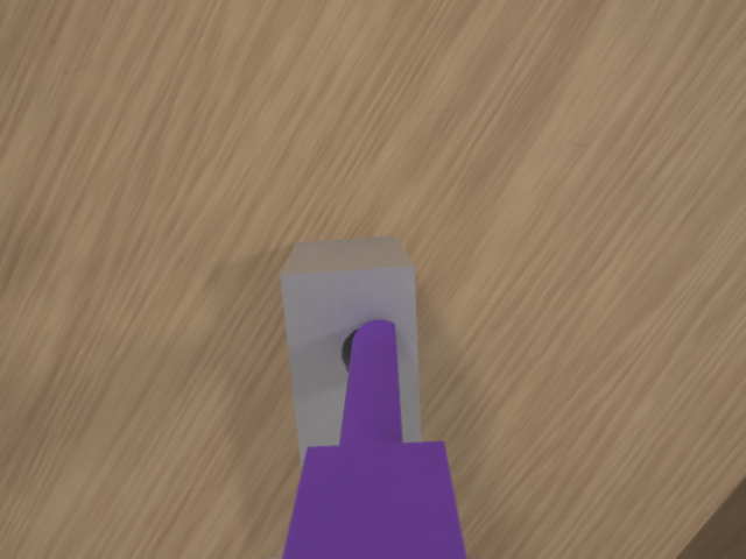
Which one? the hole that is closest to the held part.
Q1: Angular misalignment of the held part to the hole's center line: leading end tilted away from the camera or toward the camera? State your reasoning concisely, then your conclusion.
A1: Leading end at (380, 345)
50 mm back along its center line: (379, 428)
If it were straight, that would be at (395, 418)
The difference has a component of 7.1 px away from the camera
At about 3.39 px/mm, that's 7.1 / 3.39 = 2.1 mm
Its tail end leans asin(2.1 / 50) = 2° that way, so its leading end points toward the camera
So: toward
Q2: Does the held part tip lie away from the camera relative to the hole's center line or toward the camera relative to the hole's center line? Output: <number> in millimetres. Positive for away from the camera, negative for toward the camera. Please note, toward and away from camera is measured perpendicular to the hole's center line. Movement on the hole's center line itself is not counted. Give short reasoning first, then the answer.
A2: Leading end at (380, 345), hole at (371, 353)
Gap along the axis ≈ 1.1 mm
Pushed straight in, it lands at (380, 344)
Its miss has a component of 7.7 px toward the camera
Scale that way ≈ 2.57 px/mm
Offset = 7.7 / 2.57 = 3.0 mm
So: -3.0
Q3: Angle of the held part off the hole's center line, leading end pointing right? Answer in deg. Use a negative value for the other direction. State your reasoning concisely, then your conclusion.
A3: Leading end at (380, 345)
50 mm back along its center line: (379, 428)
If it were straight, that would be at (395, 418)
The difference has a component of 16.9 px left
At about 3.82 px/mm, that's 16.9 / 3.82 = 4.4 mm
Its tail end leans asin(4.4 / 50) = 5° that way, so its leading end points right
So: 5
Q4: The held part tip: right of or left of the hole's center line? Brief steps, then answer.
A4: Leading end at (380, 345), hole at (371, 353)
Gap along the axis ≈ 1.1 mm
Pushed straight in, it lands at (380, 344)
Its miss has a component of 10.4 px right
Scale that way ≈ 2.77 px/mm
Offset = 10.4 / 2.77 = 3.8 mm
So: right
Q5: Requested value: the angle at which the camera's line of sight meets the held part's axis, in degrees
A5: 26°
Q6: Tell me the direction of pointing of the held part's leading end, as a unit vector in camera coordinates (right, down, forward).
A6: [0.00, -0.30, 0.95]
